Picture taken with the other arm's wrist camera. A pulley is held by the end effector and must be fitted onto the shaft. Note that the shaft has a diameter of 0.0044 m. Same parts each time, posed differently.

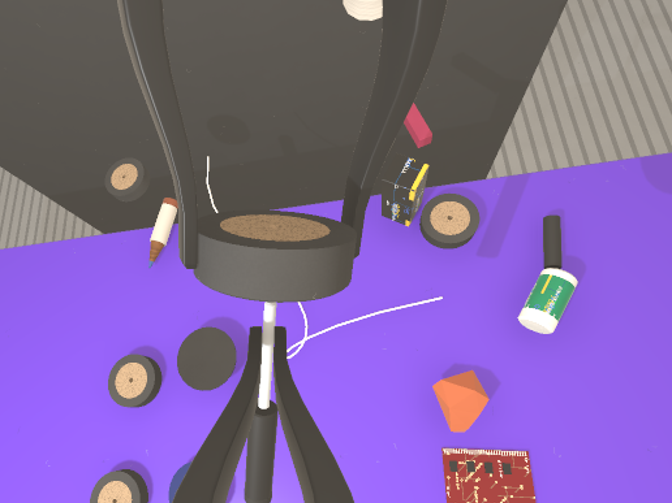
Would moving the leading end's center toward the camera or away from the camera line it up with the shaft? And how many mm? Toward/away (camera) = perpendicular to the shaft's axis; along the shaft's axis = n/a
0.1 mm away

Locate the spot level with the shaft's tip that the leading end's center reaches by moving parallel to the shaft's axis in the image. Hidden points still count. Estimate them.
x=270, y=301

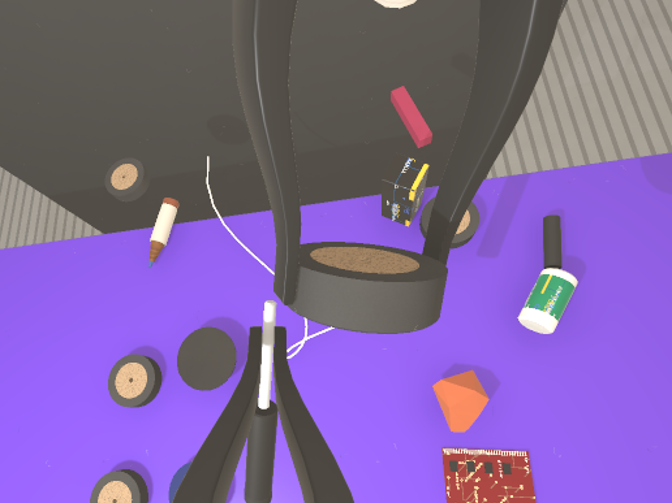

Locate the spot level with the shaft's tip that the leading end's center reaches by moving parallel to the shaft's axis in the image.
x=357, y=308

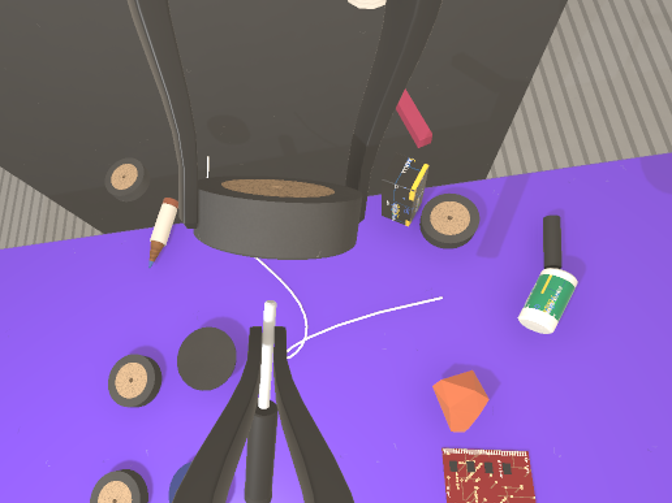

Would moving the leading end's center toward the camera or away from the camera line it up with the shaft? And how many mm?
0.0 mm

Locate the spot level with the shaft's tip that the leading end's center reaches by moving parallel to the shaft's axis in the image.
x=270, y=301
